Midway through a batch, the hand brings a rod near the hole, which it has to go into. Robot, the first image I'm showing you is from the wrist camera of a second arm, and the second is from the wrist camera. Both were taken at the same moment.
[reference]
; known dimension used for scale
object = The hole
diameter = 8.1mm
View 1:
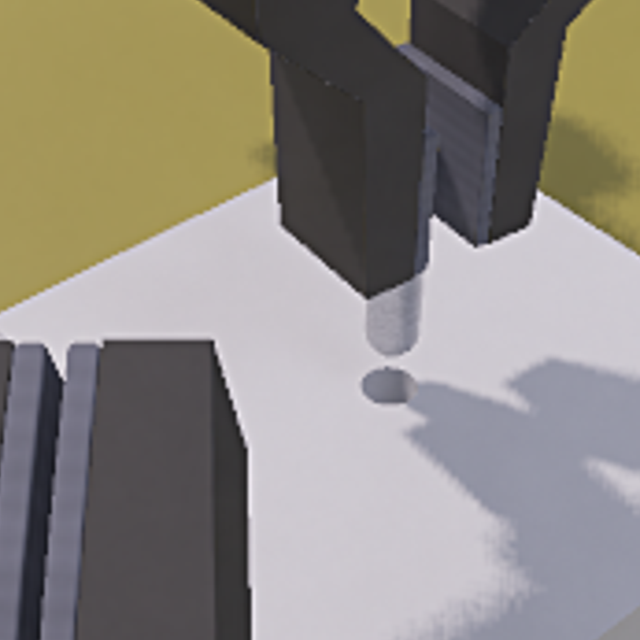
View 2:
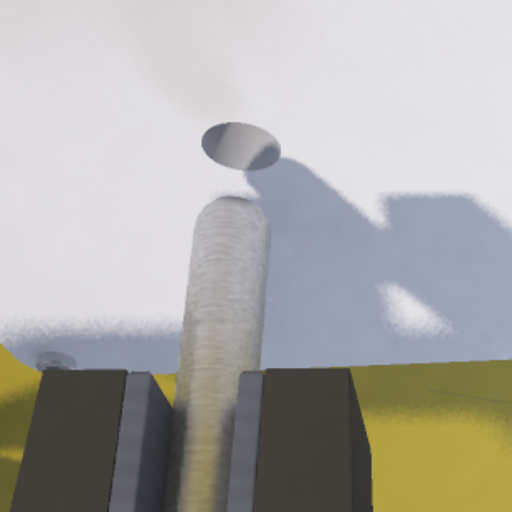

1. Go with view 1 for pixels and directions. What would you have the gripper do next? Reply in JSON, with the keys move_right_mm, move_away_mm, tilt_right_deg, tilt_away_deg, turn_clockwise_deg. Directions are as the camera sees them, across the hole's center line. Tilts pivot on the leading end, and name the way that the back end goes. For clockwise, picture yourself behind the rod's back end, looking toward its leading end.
{"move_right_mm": 0.0, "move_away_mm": 0.0, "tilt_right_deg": 0, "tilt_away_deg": 0, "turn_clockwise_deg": 0}
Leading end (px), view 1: (391, 349)
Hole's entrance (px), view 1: (389, 386)
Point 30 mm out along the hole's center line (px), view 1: (399, 215)
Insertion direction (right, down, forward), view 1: [-0.06, 0.71, 0.70]
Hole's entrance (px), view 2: (241, 147)
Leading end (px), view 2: (235, 203)
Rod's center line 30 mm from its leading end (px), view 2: (208, 481)
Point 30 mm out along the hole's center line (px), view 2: (215, 412)
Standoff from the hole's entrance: 6.9 mm
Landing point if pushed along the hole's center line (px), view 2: (241, 146)
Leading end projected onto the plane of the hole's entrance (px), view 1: (388, 386)
